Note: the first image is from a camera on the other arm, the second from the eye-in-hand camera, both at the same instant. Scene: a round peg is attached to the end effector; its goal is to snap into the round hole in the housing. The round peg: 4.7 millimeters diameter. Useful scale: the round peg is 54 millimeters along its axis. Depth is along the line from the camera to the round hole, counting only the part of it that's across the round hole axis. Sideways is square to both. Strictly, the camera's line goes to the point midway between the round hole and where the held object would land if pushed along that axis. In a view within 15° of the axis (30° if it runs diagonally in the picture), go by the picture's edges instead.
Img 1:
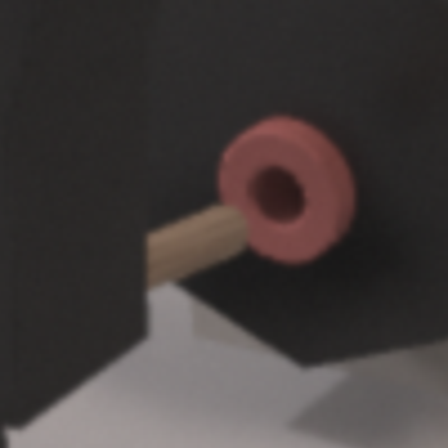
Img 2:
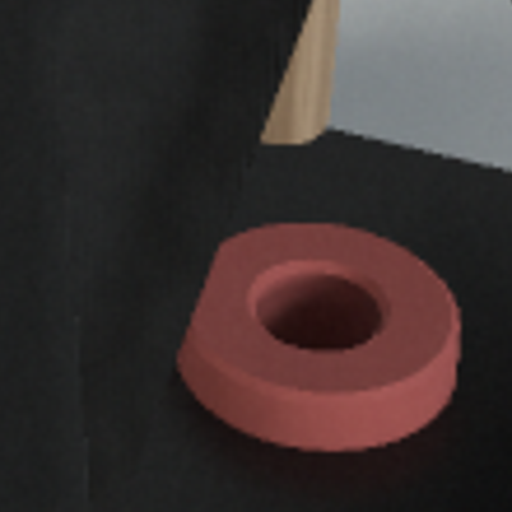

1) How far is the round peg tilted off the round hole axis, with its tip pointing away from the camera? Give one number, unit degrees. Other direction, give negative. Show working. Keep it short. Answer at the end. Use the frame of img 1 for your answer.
Tip at (227, 229)
10 mm back along its center line: (169, 254)
If it were straight, that would be at (170, 269)
The difference has a component of 7.3 px closer to the camera
At about 8.05 px/mm, that's 7.3 / 8.05 = 0.9 mm
Its tail end leans asin(0.9 / 10) = 5° that way, so its tip points farther from the camera
Answer: 5
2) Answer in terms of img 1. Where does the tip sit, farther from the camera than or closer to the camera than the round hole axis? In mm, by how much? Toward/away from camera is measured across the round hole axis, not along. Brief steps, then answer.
Img 1: tip at (227, 229), round hole at (277, 197)
Img 2: tip at (280, 110), round hole at (318, 304)
Let g be the gap along the axis, d the offset away from img 1's camera, and s the offset downward in img 1
s ≈ -0.2 mm
In img 1 it looks 5.6 mm out along the axis: 0.63 g + 0.78 d = 5.6
In img 2 it looks -2.4 mm across the axis (right is positive): 0.68 d - 0.74 s = -2.4
Solving: g = 13.5 mm, d = -3.7 mm
Answer: 3.7 mm closer
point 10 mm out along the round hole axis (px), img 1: (223, 234)
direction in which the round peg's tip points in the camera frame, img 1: [0.58, -0.36, 0.74]
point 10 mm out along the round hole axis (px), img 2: (328, 139)
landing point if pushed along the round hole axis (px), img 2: (269, 336)
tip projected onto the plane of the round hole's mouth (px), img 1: (299, 178)
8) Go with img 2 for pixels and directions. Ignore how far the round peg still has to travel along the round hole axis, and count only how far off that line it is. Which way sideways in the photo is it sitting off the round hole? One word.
left
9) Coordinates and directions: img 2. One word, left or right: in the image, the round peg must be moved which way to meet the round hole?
right
